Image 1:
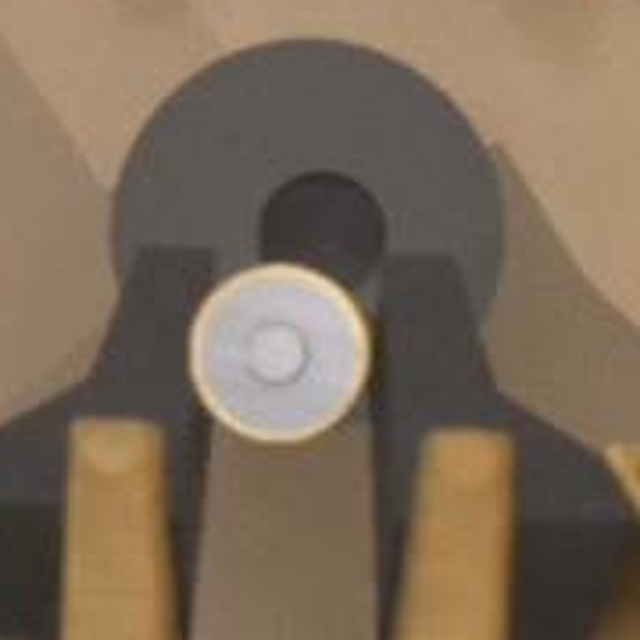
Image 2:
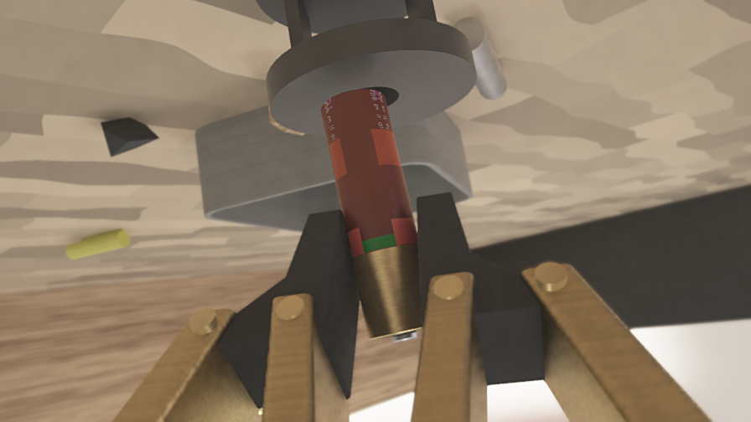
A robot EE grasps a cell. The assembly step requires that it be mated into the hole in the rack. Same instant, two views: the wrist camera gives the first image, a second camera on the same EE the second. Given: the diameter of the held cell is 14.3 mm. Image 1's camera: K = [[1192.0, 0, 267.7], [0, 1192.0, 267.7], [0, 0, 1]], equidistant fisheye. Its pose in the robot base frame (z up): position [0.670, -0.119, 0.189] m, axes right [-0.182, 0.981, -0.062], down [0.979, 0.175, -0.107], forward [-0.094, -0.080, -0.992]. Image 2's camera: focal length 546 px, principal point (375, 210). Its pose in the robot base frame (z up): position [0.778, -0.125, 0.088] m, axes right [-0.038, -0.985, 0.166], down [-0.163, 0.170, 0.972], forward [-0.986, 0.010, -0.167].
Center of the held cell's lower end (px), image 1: (324, 350)
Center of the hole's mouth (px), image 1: (321, 234)
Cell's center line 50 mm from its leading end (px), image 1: (277, 353)
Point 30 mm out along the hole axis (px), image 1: (316, 195)
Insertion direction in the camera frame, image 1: [0.06, 0.11, 0.99]
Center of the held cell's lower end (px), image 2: (352, 103)
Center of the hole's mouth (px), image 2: (365, 100)
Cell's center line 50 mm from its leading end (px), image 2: (404, 333)
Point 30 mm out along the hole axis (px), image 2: (386, 219)
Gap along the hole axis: 5.7 mm
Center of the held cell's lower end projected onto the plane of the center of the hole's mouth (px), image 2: (348, 79)
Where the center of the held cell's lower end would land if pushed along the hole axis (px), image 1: (325, 351)
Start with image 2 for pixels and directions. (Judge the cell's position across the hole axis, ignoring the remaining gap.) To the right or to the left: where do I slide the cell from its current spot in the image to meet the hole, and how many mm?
To the right, 3.1 mm
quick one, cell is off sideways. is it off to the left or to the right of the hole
to the left
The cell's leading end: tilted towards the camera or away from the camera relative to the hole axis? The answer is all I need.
Away
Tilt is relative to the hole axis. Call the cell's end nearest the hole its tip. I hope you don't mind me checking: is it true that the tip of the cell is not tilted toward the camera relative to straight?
Yes
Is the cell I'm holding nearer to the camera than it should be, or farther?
It's nearer than it should be.
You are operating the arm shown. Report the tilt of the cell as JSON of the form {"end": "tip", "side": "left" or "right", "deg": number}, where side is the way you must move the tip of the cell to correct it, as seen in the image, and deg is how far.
{"end": "tip", "side": "right", "deg": 3}
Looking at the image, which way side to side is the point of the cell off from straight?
Left
